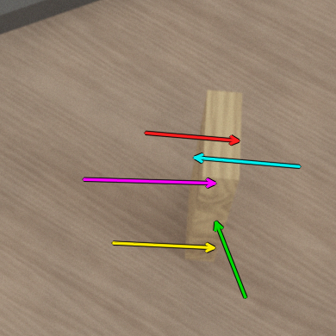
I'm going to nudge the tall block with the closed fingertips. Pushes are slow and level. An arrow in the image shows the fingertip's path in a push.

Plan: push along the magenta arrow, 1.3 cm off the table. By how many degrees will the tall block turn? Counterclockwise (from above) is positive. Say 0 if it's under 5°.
-44
